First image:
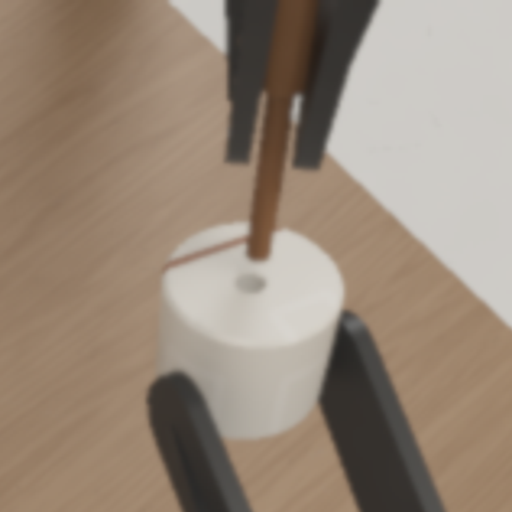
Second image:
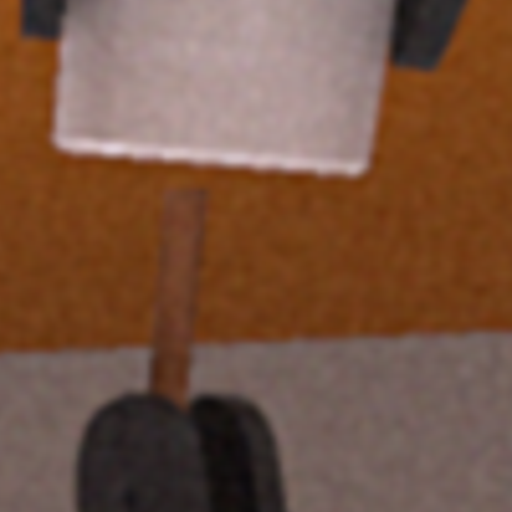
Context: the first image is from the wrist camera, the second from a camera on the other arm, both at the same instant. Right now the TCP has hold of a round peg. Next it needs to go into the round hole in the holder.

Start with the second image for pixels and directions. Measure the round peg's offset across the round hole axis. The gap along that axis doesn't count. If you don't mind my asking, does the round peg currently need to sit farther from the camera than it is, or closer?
closer

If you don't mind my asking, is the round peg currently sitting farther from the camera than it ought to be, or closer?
farther

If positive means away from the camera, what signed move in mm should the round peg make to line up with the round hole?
-2 mm

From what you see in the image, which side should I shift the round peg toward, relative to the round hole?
The right

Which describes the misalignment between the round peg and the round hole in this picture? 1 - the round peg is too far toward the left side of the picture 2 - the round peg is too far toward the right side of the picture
1

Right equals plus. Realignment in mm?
2 mm
